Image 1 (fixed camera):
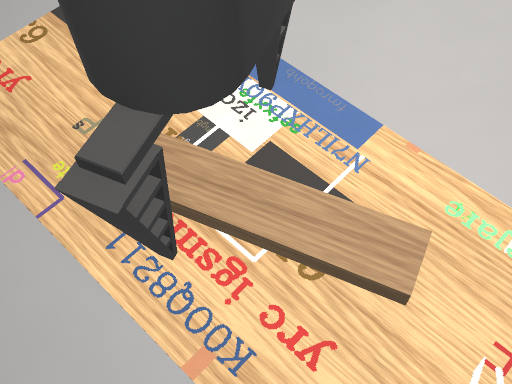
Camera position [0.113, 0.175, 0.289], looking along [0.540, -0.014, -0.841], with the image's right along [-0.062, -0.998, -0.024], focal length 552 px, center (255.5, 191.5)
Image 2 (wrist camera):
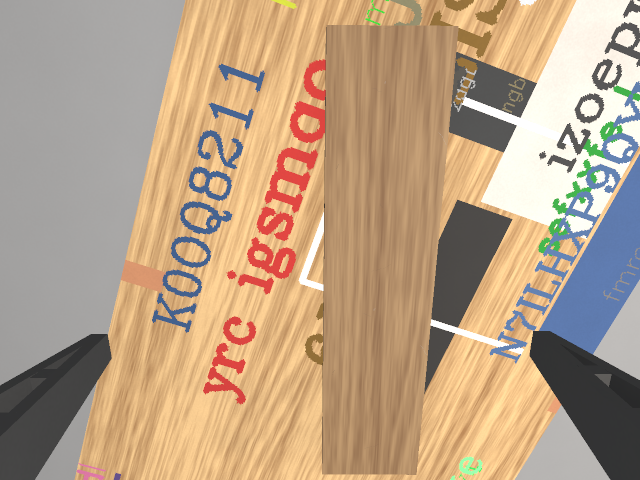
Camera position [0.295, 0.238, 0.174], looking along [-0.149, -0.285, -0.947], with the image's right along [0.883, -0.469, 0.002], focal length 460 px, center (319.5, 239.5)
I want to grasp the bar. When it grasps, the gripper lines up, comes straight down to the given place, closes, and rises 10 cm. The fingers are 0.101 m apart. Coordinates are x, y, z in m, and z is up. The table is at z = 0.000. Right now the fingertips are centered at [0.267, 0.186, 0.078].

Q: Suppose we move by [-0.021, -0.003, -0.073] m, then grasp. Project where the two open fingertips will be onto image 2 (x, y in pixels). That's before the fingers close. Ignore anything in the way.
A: [150, 273] and [403, 272]

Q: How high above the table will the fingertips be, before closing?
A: 0.005 m

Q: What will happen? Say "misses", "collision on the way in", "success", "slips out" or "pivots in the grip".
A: collision on the way in
